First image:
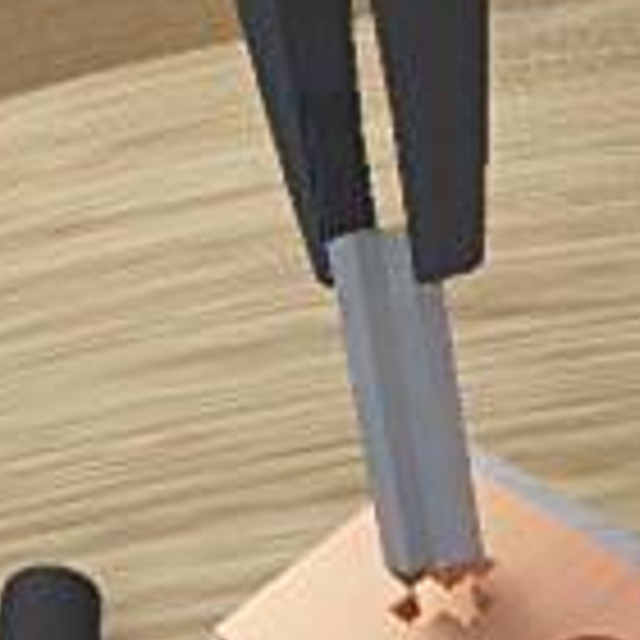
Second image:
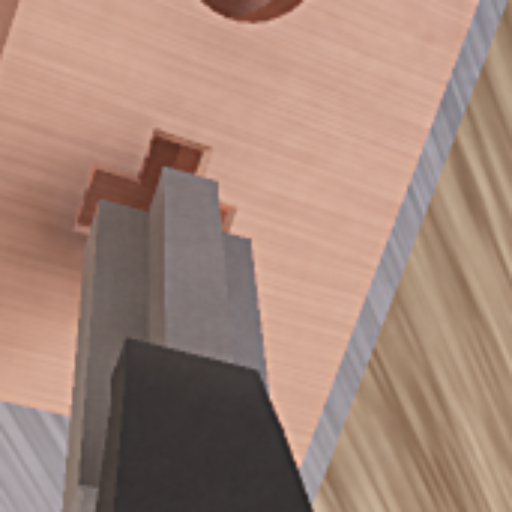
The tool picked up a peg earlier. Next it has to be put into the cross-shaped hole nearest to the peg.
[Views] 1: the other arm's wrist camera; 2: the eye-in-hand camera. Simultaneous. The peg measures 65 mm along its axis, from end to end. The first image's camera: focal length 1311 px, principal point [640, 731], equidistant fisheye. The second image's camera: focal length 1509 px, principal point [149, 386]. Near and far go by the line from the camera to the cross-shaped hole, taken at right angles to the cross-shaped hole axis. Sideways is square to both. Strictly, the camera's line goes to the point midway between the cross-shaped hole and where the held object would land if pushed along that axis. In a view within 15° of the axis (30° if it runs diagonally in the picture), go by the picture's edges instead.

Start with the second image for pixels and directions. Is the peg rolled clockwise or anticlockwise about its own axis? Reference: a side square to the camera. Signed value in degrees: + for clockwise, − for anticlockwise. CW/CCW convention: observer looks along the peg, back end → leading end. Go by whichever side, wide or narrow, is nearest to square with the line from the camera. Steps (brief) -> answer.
Across its leading end, its midline runs from [97, 222] to [237, 258]
Square to the camera, that would run from [94, 241] to [240, 239]
So it's rolled about 17° clockwise
=> 17
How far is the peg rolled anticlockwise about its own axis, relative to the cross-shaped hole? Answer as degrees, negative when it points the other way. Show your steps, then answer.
Across its leading end, its midline runs from [97, 222] to [237, 258]
Matched to the cross-shaped hole, that would run from [100, 213] to [233, 266]
So it's rolled about 8° anticlockwise
=> 8
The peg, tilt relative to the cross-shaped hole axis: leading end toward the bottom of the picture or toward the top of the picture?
up
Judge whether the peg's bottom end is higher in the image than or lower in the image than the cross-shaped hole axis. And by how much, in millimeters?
1.9 mm lower
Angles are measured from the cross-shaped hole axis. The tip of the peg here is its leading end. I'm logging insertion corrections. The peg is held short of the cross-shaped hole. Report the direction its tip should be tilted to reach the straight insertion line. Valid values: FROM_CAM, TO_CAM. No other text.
TO_CAM
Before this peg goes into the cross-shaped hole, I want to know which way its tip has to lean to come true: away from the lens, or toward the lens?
Toward the lens
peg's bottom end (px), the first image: [434, 555]
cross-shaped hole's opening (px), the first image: [442, 586]
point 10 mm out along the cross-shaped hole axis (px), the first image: [434, 552]
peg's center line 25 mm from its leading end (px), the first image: [413, 434]
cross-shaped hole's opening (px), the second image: [156, 218]
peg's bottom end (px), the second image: [167, 240]
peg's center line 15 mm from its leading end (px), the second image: [168, 294]
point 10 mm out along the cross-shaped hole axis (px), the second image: [187, 235]
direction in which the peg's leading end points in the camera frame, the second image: [0.00, -0.53, 0.85]
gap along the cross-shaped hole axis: 7.1 mm
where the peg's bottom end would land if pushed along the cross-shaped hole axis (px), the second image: [146, 228]
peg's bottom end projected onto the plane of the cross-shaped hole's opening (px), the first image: [440, 579]
